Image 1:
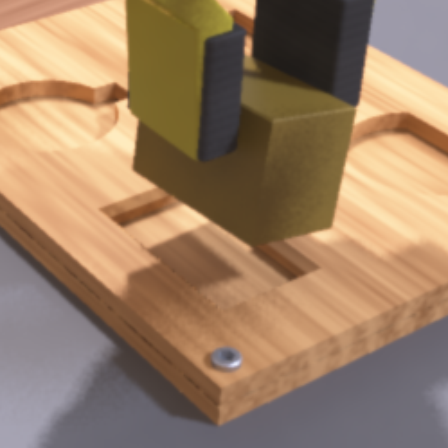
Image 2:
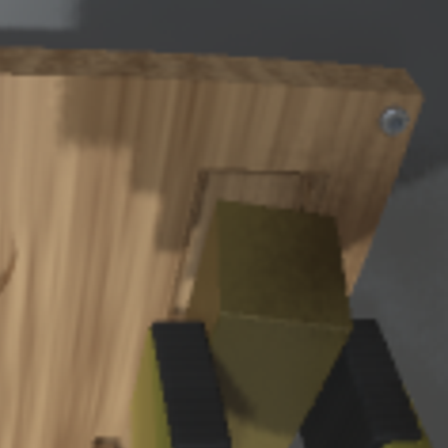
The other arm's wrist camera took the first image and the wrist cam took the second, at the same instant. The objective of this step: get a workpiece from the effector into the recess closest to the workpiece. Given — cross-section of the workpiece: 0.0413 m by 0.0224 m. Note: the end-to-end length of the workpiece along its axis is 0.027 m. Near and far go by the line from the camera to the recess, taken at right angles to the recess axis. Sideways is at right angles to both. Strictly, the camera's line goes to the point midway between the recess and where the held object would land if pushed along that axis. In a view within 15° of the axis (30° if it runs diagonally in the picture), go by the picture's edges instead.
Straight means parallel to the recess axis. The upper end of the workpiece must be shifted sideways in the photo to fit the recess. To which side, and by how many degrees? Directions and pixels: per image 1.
Left, 5°
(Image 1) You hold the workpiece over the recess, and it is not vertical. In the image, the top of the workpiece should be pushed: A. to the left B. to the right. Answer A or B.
A
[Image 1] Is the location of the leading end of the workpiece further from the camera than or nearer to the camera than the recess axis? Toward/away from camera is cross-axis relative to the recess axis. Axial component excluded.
Nearer
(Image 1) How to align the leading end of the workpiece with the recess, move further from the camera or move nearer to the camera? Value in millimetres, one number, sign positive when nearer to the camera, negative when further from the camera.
-2
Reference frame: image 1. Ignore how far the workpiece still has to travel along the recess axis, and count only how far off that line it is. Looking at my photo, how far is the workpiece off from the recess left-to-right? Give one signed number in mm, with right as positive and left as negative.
+4 mm
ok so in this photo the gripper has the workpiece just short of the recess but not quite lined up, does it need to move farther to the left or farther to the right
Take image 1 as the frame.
farther to the left
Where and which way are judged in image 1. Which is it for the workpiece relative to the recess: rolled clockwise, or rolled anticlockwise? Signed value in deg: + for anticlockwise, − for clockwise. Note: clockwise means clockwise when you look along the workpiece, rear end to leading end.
0
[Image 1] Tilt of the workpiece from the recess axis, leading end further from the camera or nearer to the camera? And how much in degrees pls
Nearer, 9°
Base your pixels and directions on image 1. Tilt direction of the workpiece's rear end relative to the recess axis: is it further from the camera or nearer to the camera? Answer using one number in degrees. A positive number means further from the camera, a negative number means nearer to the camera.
9
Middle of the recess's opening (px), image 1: (206,237)
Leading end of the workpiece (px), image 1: (228,200)
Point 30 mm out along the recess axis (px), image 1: (213,119)
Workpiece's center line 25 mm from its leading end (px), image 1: (246,89)
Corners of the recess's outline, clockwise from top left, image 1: (109,210), (191,180), (308,266), (223,303)
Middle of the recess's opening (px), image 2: (242,259)
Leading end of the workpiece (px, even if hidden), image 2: (250,282)
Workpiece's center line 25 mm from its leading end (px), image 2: (255,386)
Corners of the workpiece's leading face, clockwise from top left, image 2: (218,199), (332,215), (276,351), (179,339)
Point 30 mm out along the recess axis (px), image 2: (275,368)
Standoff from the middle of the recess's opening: 12 mm
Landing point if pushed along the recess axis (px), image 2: (238,243)
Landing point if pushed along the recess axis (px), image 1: (225,244)
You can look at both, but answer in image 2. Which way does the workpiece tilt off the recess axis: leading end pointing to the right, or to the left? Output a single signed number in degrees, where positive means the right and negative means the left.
11
